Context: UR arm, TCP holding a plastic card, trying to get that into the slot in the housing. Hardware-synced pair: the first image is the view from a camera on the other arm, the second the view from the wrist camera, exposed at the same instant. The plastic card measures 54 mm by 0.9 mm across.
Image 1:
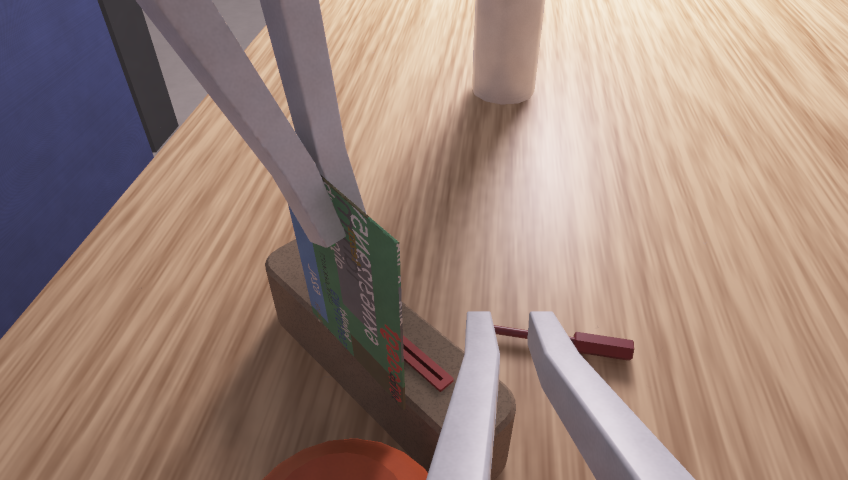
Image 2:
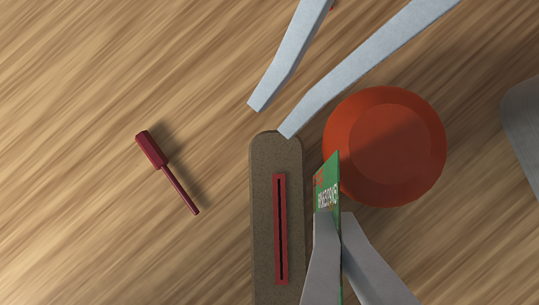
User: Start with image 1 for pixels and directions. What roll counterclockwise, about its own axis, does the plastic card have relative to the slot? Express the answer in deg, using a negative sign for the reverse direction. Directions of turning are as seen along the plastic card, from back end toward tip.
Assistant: -1
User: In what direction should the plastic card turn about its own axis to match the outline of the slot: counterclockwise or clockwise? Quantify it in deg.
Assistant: 1° counterclockwise
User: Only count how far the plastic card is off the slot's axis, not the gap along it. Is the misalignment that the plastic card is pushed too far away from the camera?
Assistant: No
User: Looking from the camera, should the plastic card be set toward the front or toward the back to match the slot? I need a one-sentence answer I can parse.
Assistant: It should be set toward the back.
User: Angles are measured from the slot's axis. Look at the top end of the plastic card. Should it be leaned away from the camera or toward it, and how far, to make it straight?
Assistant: Away from the camera, 7 degrees
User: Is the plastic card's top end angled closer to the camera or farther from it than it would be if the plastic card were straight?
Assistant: It's angled closer to the camera.
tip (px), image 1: (356, 357)
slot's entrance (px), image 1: (392, 336)
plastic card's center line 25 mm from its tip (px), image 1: (350, 319)
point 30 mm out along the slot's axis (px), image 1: (389, 282)
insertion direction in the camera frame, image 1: [0.00, 0.76, 0.65]
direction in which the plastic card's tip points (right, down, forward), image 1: [-0.01, 0.68, 0.73]
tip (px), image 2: (314, 226)
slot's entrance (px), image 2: (280, 228)
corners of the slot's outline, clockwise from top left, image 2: (277, 180), (280, 180), (283, 278), (280, 278)
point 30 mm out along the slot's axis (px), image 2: (277, 235)
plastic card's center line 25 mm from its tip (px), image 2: (319, 226)
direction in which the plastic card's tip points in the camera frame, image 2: [0.00, 0.16, 0.99]
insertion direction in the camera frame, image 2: [0.07, 0.07, 1.00]
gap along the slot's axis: 4.7 mm
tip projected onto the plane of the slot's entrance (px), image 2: (314, 225)
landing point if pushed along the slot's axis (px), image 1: (357, 365)
